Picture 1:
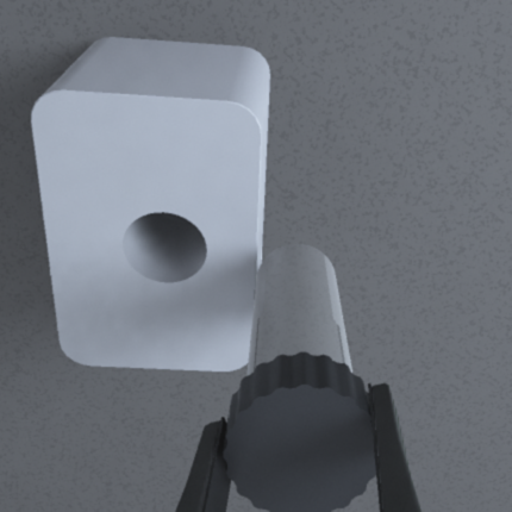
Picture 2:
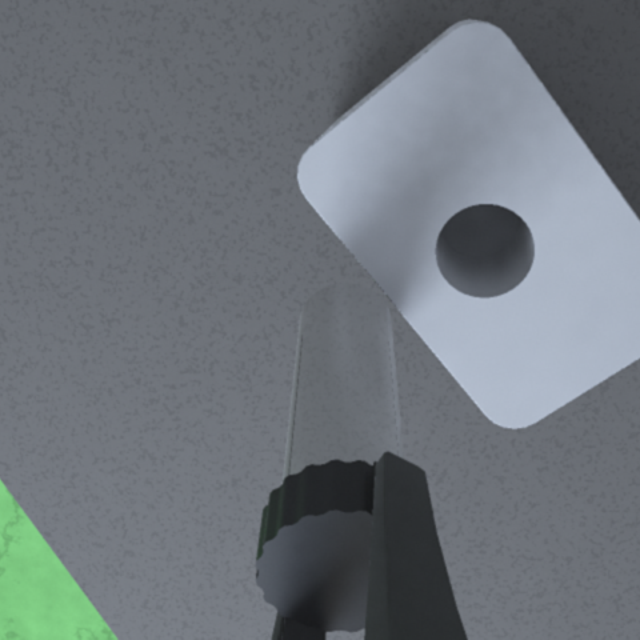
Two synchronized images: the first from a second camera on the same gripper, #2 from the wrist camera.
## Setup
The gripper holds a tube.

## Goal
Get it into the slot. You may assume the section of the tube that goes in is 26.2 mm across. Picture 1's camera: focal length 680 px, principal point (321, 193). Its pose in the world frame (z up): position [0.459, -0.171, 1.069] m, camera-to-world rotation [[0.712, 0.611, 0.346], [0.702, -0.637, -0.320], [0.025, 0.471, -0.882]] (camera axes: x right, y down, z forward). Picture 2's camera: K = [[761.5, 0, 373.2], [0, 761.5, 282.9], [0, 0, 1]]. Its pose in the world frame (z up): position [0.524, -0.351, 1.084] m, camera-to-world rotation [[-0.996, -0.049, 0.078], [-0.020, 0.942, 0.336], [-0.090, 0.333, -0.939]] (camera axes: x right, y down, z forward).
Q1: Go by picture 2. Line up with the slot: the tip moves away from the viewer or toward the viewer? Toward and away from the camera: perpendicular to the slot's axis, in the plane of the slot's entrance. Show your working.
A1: Picture 2: tip at (345, 321), slot at (484, 251)
Picture 1: tip at (296, 279), slot at (165, 248)
Let g be the gap along the axis, d the offset away from picture 2's camera, and s the offset to the right in picture 2
s ≈ -36.6 mm
In picture 2 it looks 13.2 mm out along the axis: 0.3 g + 0.91 d + 0.28 s = 13.2
In picture 1 it looks -2.5 mm out along the axis: 0.56 g - 0.73 d - 0.38 s = -2.5
Solving: g = 3.0 mm, d = 24.8 mm
Answer: Toward

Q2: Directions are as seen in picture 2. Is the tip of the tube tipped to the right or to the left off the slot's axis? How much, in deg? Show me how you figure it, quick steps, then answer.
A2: Tip at (345, 321)
50 mm back along its center line: (344, 435)
If it were straight, that would be at (317, 405)
The difference has a component of 29.0 px to the right
At about 4.38 px/mm, that's 29.0 / 4.38 = 6.6 mm
Its back end leans asin(6.6 / 50) = 8° that way, so its tip points to the left
Answer: Left, 8 degrees

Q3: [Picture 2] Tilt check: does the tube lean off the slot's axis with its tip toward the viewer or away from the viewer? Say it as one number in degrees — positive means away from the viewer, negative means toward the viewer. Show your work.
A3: Tip at (345, 321)
50 mm back along its center line: (344, 435)
If it were straight, that would be at (317, 405)
The difference has a component of 29.2 px away from the viewer
At about 3.86 px/mm, that's 29.2 / 3.86 = 7.6 mm
Its back end leans asin(7.6 / 50) = 9° that way, so its tip points toward the viewer
Answer: -9
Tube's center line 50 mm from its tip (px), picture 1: (299, 357)
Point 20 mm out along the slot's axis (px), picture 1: (153, 284)
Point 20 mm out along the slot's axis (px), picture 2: (488, 275)
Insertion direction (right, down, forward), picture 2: [0.09, -0.33, 0.94]
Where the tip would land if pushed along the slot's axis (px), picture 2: (346, 317)
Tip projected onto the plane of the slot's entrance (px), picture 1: (296, 275)

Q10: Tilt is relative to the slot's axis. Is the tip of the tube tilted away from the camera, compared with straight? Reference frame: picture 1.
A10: Yes

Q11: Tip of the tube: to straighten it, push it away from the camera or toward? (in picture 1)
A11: Toward
